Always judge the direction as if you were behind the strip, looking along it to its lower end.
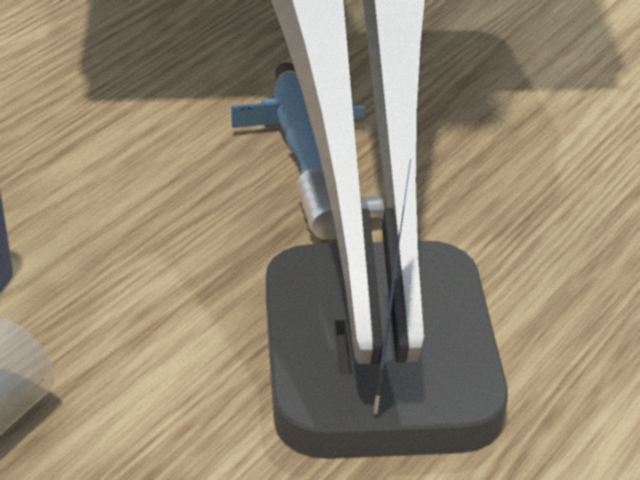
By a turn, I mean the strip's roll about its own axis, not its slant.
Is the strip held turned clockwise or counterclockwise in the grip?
clockwise
